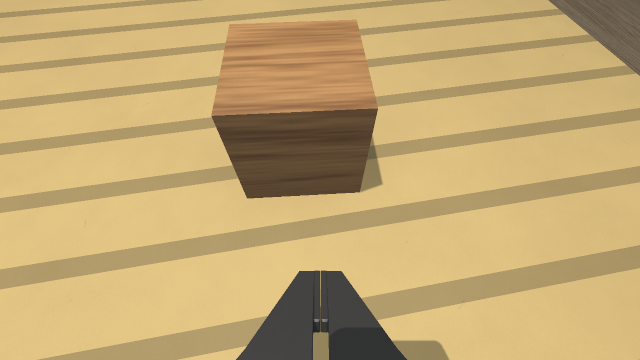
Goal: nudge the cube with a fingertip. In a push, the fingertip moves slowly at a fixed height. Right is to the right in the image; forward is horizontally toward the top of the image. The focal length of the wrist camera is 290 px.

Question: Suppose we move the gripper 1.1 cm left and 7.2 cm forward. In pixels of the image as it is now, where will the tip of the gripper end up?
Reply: (297, 123)

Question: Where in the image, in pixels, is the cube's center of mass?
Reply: (298, 113)

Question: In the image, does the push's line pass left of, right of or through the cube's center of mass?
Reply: Through it

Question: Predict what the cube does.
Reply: It slides along with almost no turn.

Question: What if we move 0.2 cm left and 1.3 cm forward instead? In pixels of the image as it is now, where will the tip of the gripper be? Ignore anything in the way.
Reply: (315, 240)

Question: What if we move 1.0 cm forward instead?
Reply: (320, 247)

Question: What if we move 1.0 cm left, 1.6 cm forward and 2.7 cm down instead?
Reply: (299, 256)

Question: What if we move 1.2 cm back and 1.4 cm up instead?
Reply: (320, 305)

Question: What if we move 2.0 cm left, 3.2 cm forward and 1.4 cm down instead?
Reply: (276, 211)
